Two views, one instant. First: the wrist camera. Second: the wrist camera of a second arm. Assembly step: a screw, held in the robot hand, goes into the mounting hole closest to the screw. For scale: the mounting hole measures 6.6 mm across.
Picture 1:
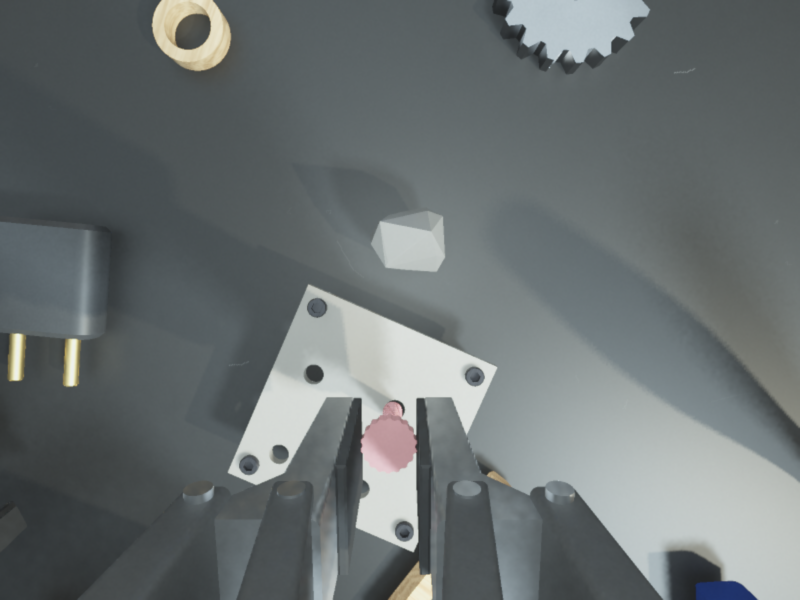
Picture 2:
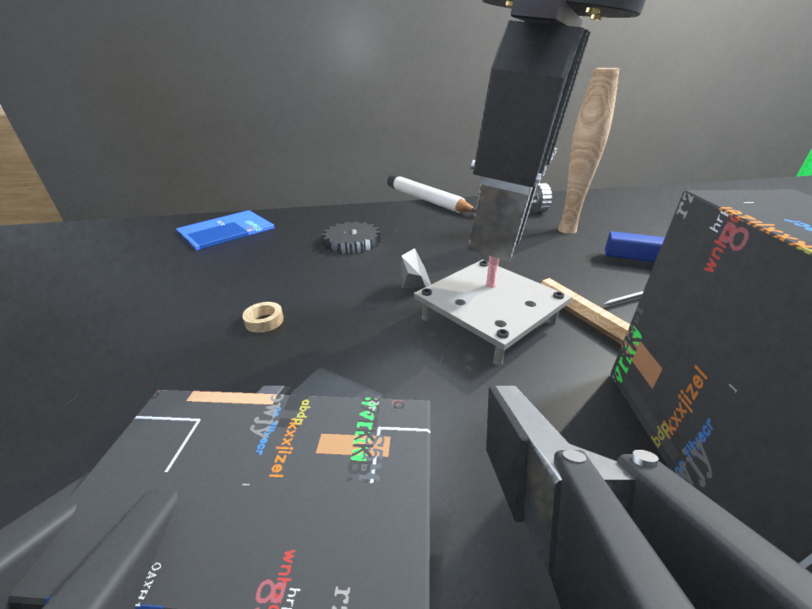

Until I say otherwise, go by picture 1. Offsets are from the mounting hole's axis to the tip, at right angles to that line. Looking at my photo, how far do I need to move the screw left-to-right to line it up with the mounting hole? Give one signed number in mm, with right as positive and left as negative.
+1 mm

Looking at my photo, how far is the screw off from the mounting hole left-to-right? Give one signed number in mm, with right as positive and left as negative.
-1 mm

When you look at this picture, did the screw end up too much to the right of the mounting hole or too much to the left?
left
